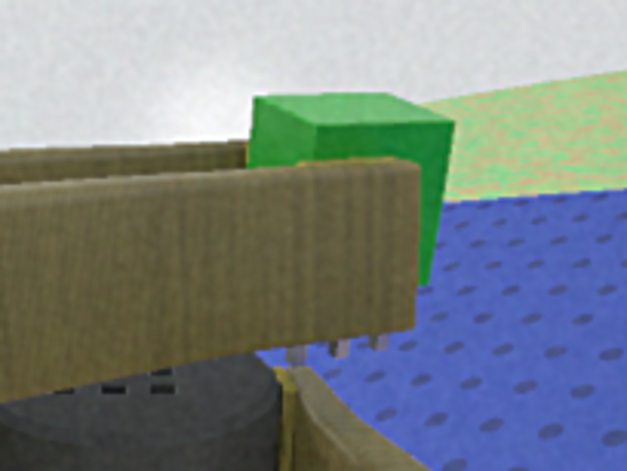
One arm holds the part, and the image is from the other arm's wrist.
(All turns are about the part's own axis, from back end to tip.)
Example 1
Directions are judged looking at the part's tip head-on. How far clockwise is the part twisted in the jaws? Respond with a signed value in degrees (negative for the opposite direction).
12
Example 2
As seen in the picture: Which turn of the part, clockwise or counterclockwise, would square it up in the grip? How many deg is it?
Clockwise, 12°
